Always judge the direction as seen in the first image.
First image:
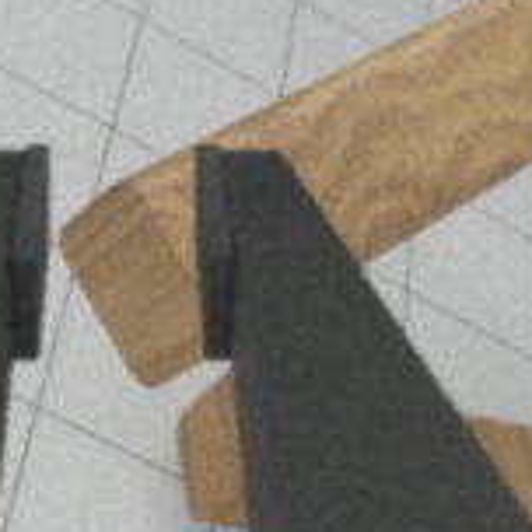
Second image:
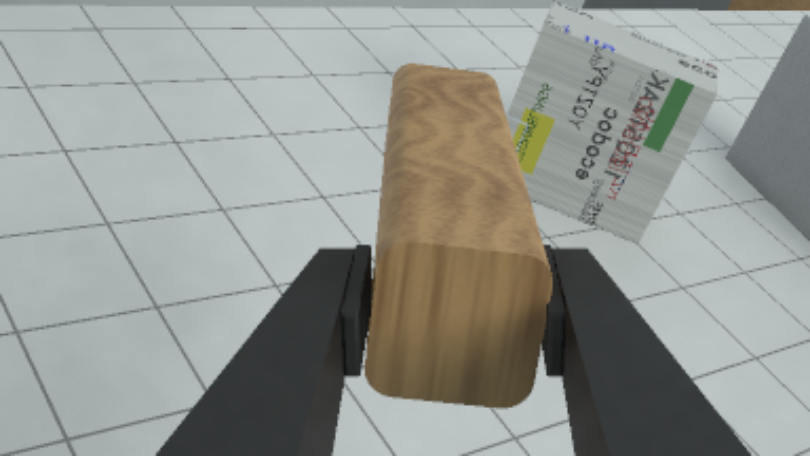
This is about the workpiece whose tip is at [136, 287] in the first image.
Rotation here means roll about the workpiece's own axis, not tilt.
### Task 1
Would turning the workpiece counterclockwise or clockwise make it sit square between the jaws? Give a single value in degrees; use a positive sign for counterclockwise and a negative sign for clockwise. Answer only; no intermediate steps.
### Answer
-8
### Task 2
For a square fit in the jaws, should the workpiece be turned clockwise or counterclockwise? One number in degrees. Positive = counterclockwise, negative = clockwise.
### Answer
-8
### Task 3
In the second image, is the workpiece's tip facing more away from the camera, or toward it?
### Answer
Away
